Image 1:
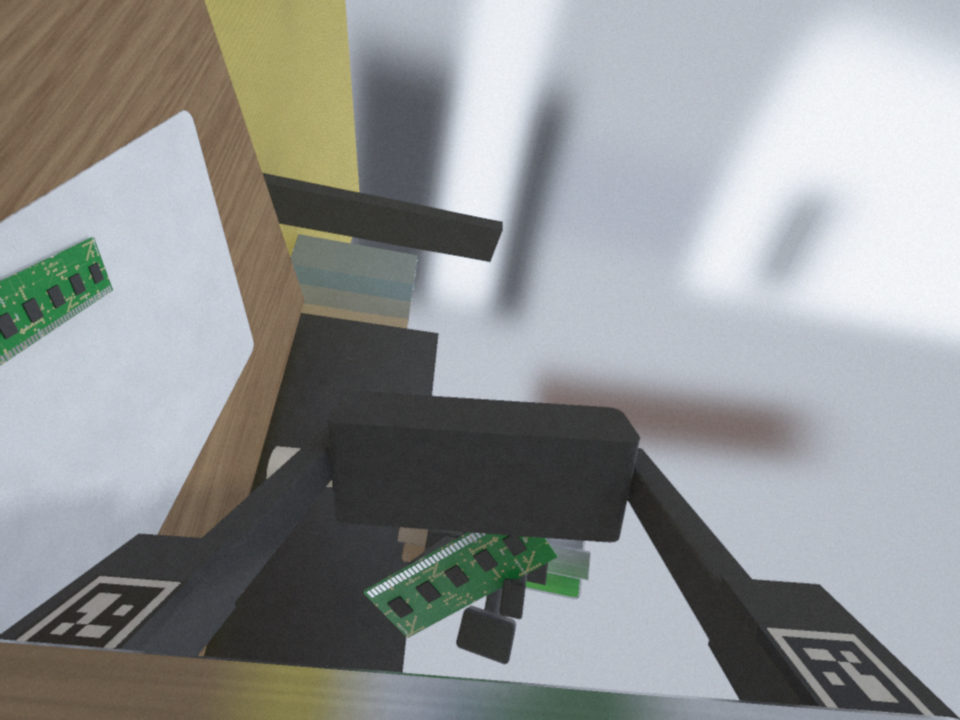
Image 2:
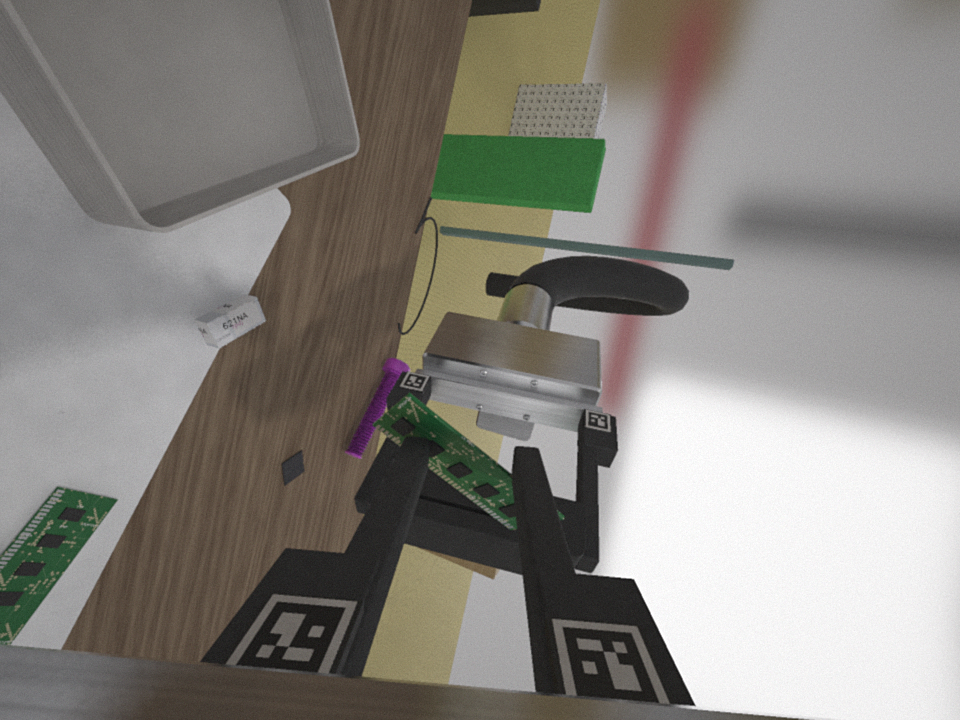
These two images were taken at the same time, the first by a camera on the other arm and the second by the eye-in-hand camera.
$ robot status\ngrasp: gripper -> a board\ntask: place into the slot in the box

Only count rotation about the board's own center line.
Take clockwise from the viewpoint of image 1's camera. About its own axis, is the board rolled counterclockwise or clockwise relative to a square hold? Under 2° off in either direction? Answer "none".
Counterclockwise

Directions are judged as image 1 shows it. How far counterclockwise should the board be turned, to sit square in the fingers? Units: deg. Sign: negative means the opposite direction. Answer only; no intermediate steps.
-21

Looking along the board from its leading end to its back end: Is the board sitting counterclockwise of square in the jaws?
Yes

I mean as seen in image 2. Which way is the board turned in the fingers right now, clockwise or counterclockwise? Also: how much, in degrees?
Clockwise, 21°
